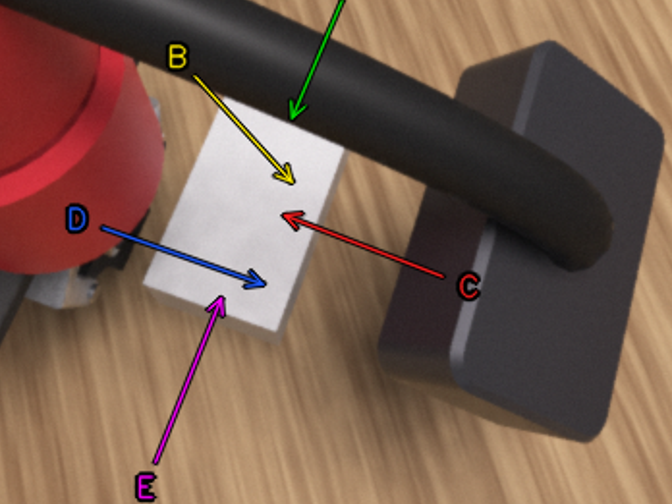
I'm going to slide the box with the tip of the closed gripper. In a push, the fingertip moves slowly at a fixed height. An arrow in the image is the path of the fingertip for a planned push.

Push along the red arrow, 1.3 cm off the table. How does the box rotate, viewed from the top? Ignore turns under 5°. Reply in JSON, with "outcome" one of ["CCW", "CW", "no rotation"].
{"outcome": "no rotation"}
